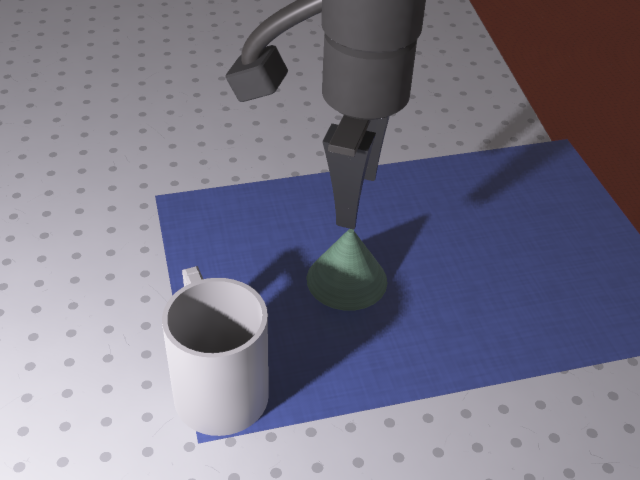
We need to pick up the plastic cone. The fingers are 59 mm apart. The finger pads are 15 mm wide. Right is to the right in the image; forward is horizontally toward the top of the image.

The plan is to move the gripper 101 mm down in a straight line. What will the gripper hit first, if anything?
The plastic cone
